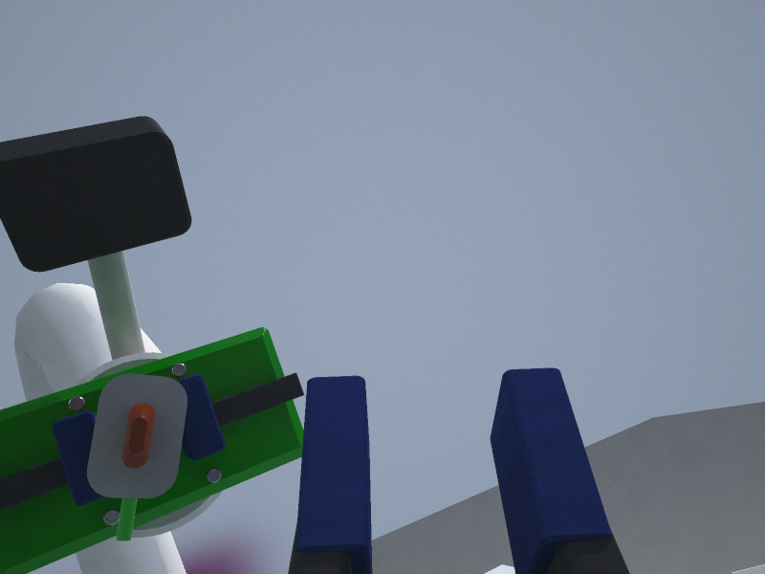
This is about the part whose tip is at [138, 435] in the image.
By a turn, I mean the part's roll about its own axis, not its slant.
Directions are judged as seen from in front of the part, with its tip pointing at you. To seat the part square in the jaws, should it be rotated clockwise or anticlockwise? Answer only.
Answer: Anticlockwise
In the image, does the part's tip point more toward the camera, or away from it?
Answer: Toward
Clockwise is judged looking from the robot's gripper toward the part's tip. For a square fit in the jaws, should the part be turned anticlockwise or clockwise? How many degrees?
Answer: 25.0° clockwise
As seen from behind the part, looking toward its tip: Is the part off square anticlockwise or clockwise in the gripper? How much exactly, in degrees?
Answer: 25.0° anticlockwise
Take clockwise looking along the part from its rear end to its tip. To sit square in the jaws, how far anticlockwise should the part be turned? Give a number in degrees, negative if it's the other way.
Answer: -25.0
